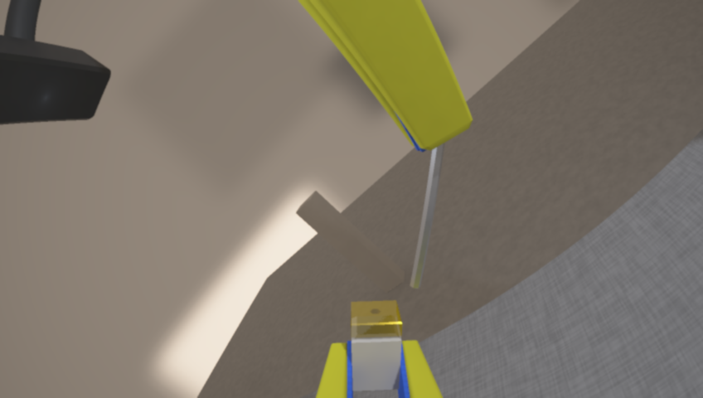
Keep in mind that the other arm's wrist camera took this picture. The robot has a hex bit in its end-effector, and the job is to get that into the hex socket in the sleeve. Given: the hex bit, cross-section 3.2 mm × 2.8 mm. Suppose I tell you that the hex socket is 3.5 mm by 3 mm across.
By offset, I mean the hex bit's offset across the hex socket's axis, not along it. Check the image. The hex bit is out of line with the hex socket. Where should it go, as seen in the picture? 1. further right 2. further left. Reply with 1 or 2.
2
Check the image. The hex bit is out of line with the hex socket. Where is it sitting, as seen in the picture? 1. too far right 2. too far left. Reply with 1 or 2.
1
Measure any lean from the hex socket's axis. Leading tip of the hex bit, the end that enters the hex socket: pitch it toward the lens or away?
Toward the lens
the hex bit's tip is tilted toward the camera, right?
no
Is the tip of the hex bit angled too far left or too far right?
Too far left
